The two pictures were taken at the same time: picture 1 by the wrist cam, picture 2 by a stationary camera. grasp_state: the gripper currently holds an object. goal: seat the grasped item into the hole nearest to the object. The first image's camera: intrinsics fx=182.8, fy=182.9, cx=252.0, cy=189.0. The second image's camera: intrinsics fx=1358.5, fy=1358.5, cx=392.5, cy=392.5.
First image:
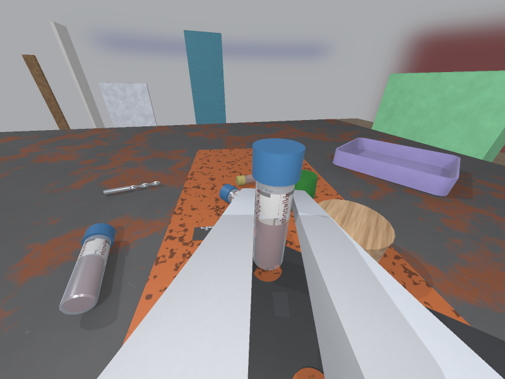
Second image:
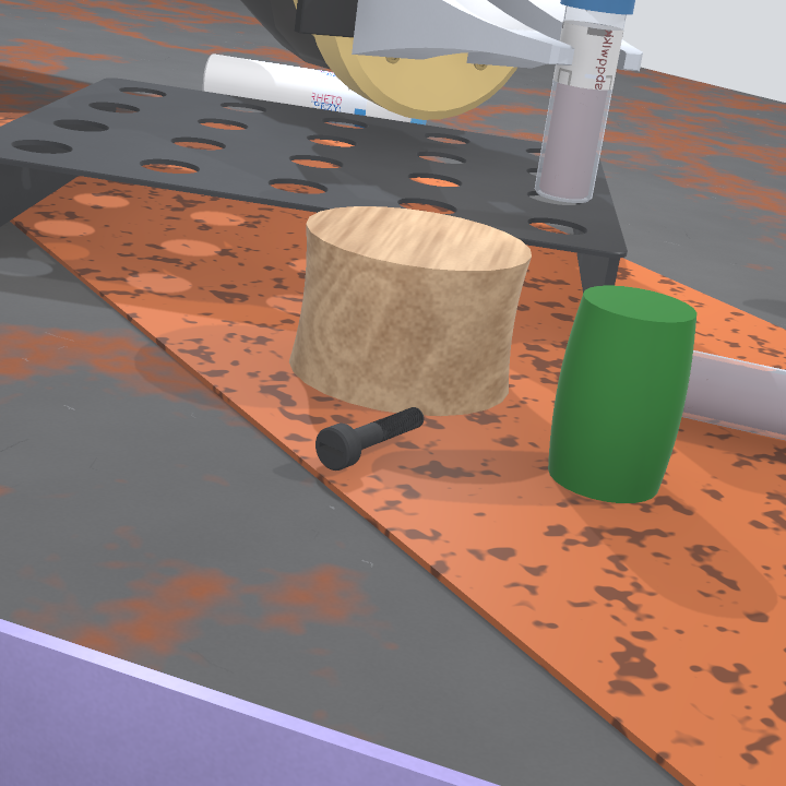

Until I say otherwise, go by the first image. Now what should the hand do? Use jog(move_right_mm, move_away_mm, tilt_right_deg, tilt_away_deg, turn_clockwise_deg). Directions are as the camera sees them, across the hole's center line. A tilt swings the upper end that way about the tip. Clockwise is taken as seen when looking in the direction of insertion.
jog(0.0, 0.3, 0, 0, 0)
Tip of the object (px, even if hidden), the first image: [267, 258]
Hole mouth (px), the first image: [267, 267]
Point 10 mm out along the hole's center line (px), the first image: [268, 256]
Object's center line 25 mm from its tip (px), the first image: [270, 225]
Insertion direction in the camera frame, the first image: [-0.02, 0.86, 0.51]
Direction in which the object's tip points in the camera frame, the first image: [-0.02, 0.86, 0.51]
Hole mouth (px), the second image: [557, 226]
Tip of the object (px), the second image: [562, 196]
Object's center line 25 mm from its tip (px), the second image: [578, 111]
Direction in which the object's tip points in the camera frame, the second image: [-0.13, 0.92, 0.36]
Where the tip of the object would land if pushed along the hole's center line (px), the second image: [557, 225]
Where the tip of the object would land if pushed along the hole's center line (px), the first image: [266, 268]
